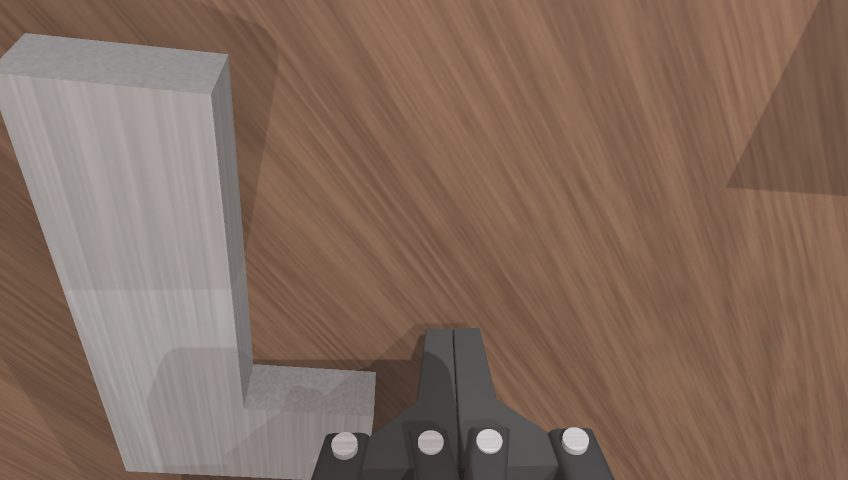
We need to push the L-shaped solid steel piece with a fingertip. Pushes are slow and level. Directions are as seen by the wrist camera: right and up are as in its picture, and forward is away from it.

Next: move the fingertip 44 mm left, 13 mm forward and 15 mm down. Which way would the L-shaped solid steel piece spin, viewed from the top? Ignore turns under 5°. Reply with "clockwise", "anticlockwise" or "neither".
clockwise

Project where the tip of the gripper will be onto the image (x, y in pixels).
(261, 401)

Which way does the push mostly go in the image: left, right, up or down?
left

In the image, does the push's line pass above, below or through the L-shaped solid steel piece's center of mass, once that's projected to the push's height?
Below it

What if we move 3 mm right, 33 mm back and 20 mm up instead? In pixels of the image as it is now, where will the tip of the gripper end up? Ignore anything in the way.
(479, 258)
